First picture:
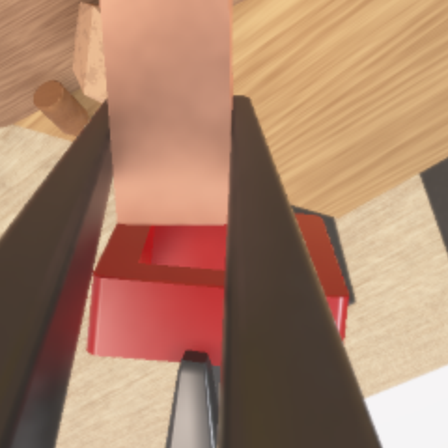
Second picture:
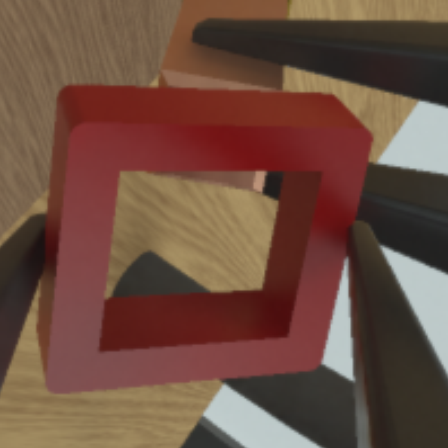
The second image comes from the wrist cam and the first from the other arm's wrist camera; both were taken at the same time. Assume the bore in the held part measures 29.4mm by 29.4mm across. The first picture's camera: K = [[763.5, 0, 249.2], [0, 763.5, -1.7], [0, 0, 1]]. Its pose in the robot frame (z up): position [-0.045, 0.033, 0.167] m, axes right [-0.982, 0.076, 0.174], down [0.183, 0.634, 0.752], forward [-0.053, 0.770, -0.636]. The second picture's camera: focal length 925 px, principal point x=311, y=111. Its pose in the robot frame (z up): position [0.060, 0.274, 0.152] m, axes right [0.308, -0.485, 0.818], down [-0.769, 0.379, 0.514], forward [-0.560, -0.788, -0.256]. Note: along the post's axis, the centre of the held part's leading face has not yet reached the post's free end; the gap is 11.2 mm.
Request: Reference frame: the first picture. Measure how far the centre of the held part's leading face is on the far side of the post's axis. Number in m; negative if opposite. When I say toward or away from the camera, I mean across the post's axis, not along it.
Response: 0.0008
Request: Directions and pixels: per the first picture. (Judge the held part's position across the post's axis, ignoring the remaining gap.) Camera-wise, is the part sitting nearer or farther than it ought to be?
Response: farther
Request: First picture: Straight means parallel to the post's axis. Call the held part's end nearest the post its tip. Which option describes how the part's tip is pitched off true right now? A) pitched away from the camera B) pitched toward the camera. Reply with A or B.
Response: A
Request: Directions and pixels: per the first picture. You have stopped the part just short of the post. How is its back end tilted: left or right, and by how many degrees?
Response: Left, 7°
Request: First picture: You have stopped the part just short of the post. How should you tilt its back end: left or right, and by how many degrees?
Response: Right, 7°
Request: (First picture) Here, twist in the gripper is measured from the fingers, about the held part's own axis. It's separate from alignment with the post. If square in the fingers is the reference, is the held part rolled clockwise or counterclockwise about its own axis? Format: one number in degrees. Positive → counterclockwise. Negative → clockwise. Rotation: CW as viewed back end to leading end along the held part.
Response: -9
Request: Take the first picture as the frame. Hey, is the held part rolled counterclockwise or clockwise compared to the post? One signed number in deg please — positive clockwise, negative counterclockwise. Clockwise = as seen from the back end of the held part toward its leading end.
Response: 0
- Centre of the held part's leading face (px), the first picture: x=223, y=240
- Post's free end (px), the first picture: x=179, y=196
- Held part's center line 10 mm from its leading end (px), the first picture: x=218, y=291
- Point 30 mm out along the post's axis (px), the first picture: x=184, y=321
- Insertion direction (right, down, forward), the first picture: [0.00, -0.93, -0.37]
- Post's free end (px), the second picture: x=211, y=138
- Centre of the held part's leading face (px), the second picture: x=188, y=215
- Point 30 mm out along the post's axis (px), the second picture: x=191, y=244
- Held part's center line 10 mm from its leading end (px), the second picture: x=205, y=249
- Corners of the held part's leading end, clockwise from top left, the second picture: x=58, y=82, x=340, y=92, x=292, y=320, x=35, y=338
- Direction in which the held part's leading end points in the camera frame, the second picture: [-0.35, -0.40, 0.84]
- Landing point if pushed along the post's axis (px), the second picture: x=196, y=178
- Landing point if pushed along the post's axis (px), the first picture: x=222, y=192
